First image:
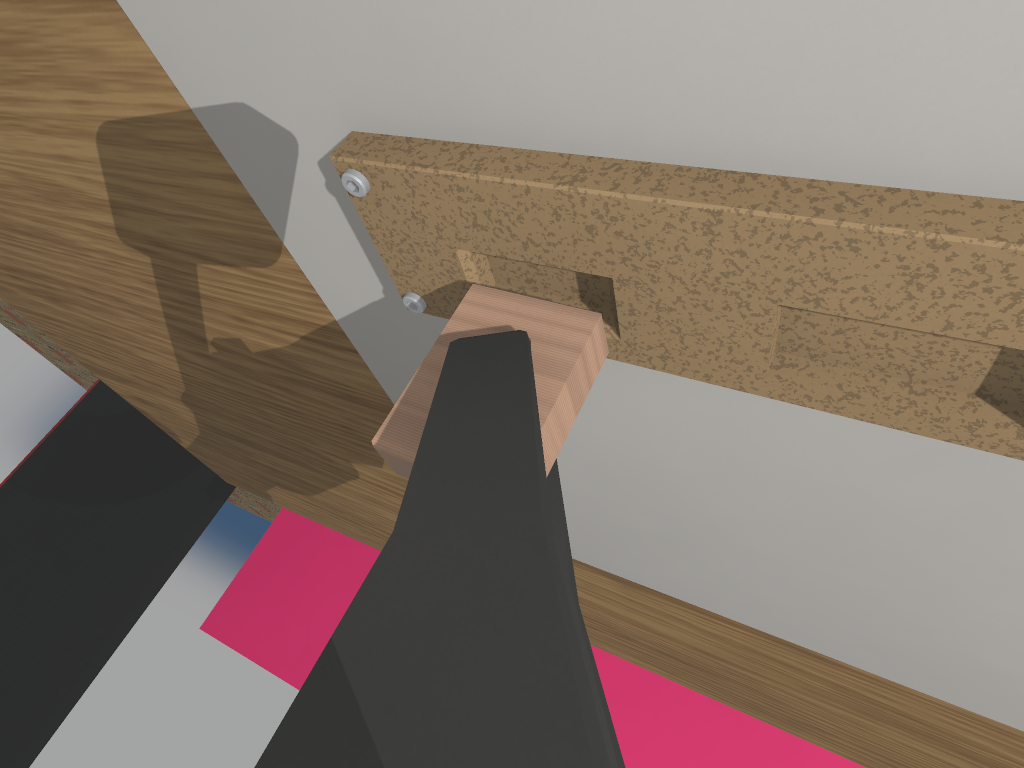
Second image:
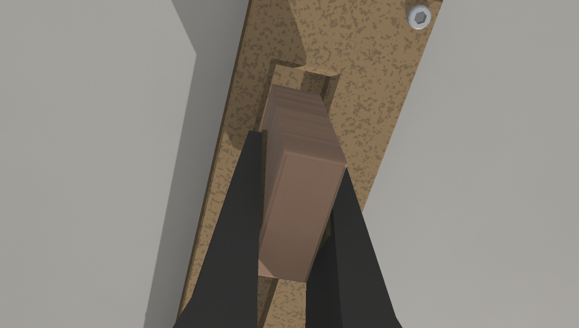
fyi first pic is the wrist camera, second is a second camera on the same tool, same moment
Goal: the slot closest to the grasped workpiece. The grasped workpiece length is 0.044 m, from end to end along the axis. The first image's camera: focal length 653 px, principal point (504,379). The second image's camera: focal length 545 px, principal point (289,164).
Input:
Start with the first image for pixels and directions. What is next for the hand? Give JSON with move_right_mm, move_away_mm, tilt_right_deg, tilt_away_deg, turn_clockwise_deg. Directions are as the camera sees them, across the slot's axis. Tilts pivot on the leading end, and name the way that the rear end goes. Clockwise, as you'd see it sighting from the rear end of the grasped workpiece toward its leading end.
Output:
{"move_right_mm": -3.1, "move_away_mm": -0.5, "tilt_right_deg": 0, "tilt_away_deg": -2, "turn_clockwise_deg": 0}
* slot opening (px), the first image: (537,294)
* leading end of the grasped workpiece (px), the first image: (541,315)
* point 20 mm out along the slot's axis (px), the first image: (498,362)
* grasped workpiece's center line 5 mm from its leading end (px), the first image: (532,332)
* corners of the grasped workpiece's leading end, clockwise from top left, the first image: (478,284), (599,312), (606,346), (492,317)
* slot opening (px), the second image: (289,127)
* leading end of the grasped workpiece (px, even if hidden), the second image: (281,139)
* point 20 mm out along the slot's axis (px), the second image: (297,158)
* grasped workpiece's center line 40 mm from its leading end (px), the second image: (294,212)
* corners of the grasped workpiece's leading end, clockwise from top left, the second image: (274,86), (316,95), (288,187), (249,179)
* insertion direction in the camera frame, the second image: [-0.11, -0.47, 0.88]
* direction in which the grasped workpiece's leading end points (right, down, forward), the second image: [-0.08, -0.44, 0.89]
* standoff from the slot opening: 4 mm
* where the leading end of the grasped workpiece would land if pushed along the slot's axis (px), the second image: (280,133)
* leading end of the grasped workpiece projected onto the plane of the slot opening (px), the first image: (548,302)

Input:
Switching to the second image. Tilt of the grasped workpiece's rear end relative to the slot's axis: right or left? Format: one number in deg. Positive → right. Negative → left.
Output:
-1
